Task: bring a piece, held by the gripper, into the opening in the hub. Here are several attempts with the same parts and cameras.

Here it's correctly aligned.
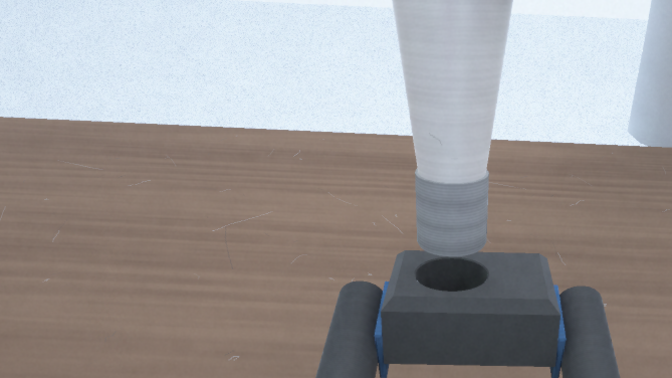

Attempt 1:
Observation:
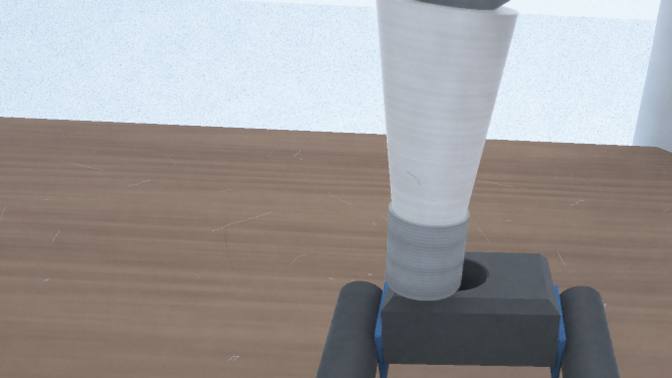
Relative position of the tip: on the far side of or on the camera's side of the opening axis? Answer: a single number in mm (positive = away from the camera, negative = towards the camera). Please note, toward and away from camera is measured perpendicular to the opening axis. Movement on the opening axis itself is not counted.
-12.6
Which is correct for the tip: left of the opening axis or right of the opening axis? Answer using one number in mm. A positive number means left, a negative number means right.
6.3
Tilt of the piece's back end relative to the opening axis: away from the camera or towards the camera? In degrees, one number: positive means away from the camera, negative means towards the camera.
-2
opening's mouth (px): (451, 273)

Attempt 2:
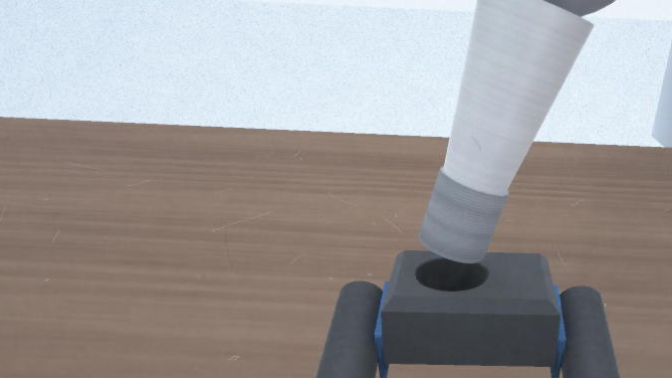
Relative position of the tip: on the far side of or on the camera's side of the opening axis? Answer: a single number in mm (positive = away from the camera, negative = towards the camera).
0.0
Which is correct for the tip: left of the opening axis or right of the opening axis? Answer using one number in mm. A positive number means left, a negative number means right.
0.2
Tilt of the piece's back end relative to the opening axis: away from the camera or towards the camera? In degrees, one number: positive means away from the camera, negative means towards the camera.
3
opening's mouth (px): (451, 273)

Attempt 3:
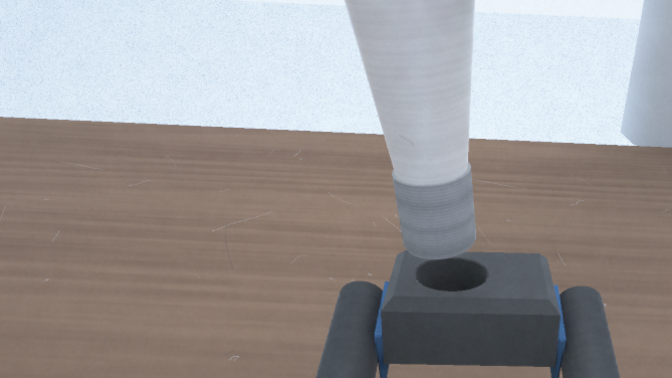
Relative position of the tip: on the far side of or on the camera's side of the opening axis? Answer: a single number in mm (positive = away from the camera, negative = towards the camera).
-5.9
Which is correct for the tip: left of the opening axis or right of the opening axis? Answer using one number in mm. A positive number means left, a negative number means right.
2.6
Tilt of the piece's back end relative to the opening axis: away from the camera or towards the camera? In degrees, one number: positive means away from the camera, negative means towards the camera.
-5
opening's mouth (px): (451, 273)

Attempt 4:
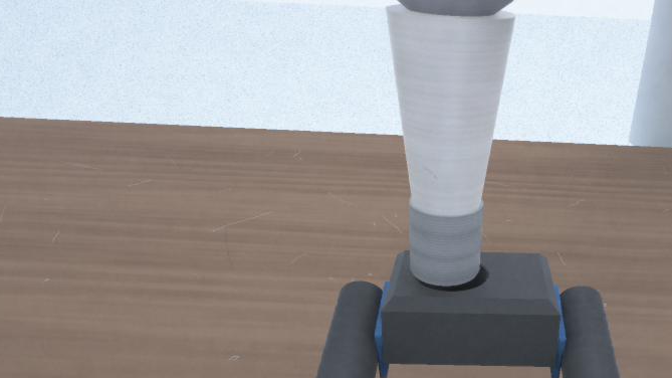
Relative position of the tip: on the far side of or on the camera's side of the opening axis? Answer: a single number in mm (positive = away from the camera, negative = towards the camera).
-2.9
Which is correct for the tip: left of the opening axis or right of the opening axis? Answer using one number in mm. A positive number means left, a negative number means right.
1.6
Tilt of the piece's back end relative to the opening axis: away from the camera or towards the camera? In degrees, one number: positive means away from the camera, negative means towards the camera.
-2
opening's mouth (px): (451, 273)

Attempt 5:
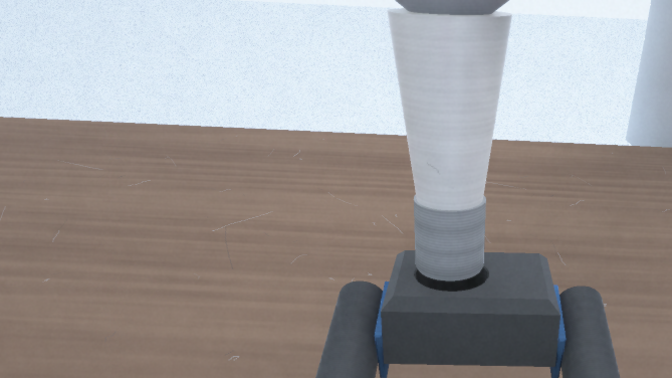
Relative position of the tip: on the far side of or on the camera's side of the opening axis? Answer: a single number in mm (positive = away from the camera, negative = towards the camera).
-0.2
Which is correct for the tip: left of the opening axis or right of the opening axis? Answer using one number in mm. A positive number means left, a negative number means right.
0.5
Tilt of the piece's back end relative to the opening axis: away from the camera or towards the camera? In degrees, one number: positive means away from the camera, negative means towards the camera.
0
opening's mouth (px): (451, 273)

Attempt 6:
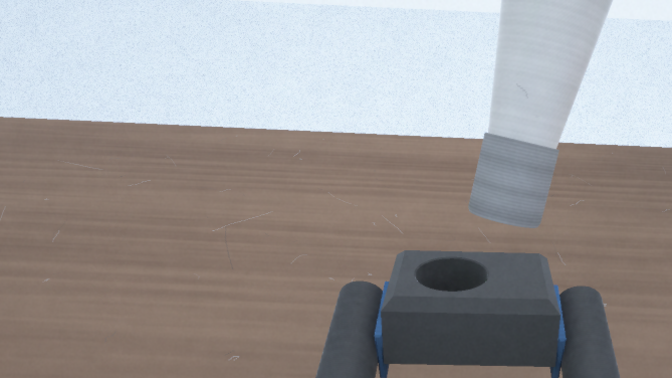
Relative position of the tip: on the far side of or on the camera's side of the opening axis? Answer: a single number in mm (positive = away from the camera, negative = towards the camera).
-5.0
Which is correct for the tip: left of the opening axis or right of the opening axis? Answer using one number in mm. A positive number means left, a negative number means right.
-11.1
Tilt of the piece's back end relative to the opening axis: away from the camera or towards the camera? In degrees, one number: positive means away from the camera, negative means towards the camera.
14
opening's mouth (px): (451, 273)

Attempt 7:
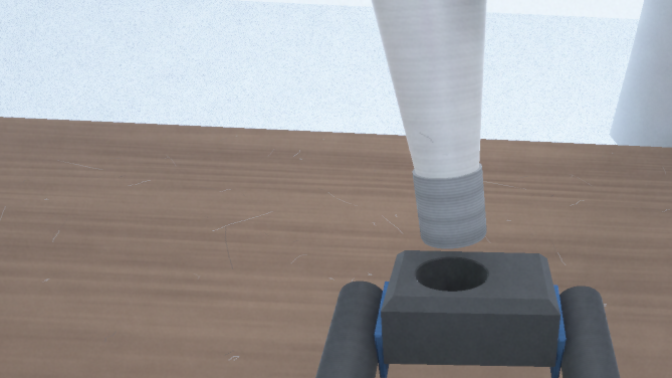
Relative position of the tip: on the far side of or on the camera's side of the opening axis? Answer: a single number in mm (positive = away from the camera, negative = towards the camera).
6.6
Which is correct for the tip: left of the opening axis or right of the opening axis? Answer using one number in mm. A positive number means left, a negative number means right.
-0.5
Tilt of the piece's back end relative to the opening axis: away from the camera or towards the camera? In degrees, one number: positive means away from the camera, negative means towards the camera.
2
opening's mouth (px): (451, 273)
